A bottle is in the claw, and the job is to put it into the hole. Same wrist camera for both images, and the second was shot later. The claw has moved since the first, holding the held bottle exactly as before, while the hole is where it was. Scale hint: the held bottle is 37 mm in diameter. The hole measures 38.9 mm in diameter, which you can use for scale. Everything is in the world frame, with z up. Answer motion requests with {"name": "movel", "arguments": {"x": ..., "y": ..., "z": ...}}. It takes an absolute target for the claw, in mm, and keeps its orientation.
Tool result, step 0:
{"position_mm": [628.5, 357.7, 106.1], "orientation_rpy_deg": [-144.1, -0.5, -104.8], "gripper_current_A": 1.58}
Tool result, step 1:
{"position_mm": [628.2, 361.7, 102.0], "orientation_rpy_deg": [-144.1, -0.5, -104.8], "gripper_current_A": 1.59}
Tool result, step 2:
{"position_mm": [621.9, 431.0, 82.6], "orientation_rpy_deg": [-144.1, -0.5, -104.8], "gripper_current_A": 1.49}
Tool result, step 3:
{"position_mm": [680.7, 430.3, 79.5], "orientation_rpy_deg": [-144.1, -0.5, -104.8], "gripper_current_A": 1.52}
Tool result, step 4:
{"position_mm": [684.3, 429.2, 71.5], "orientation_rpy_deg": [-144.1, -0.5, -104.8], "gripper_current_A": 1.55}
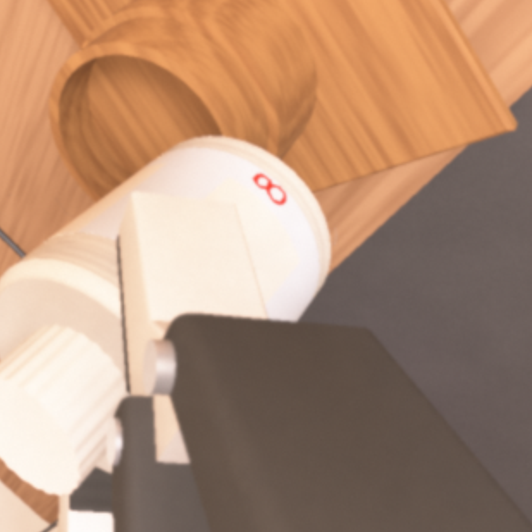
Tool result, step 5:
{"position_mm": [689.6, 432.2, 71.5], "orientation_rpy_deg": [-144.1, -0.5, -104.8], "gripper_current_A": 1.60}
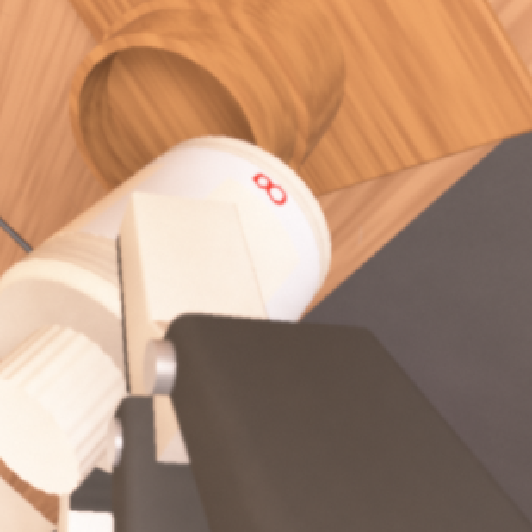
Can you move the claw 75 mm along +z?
{"name": "movel", "arguments": {"x": 689.6, "y": 432.2, "z": 146.5}}
